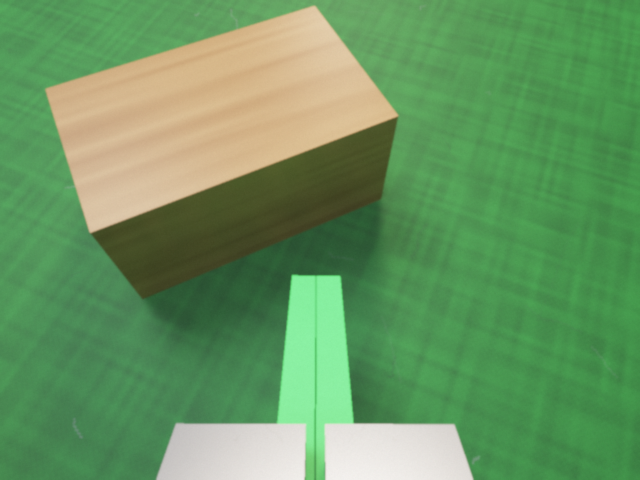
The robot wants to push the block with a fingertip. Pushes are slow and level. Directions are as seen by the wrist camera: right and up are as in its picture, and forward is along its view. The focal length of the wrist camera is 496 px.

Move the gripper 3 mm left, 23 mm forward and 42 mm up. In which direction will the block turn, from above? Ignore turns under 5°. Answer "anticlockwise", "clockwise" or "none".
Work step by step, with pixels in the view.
The push goes from (315, 315) to (306, 143).
In the view, it goes mostly up.
The center of mass is at (230, 149).
The push's line passes right of the center of mass.
Pushing up, right of the center of mass, turns it counterclockwise.
Answer: anticlockwise

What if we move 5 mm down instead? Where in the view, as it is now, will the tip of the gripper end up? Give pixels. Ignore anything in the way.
(315, 338)
